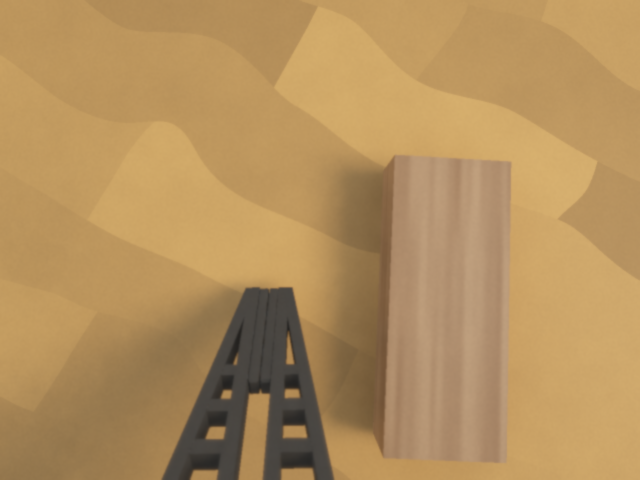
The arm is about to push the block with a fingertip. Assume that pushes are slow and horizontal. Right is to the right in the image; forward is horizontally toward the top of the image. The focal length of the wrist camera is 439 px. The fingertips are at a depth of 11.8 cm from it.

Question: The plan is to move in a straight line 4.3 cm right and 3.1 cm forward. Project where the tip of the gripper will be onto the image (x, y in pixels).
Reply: (428, 180)

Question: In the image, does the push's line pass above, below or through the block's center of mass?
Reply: Above it

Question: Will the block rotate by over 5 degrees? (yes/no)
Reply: yes
